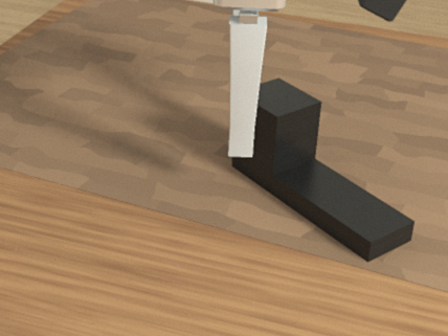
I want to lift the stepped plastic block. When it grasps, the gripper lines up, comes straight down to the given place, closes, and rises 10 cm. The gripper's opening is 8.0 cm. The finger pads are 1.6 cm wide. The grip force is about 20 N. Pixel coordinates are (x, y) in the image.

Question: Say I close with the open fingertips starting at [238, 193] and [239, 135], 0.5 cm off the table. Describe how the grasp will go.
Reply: It slips out as the fingers close.
